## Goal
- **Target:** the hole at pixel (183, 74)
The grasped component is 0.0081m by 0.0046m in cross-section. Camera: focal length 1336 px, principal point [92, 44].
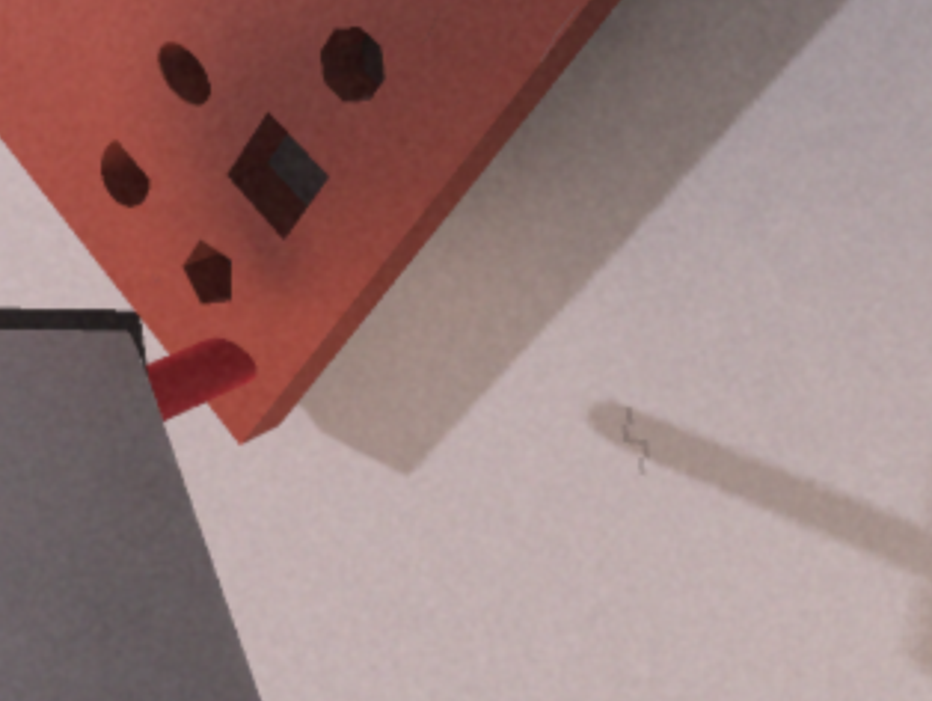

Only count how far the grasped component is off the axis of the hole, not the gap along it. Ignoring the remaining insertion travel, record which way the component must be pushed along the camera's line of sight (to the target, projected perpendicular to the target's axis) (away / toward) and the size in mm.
Away, 3.4 mm

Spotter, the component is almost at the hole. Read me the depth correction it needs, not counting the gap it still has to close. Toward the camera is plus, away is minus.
-3.4 mm

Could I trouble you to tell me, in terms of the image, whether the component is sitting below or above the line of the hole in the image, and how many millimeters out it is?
Below, 32.7 mm

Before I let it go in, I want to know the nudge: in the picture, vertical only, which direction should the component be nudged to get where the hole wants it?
Up

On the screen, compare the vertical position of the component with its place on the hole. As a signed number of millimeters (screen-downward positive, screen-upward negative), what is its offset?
+32.7 mm

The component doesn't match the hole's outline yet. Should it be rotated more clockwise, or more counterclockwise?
It should be rotated more clockwise.

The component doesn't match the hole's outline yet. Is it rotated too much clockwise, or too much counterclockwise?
It's rotated too much counterclockwise.
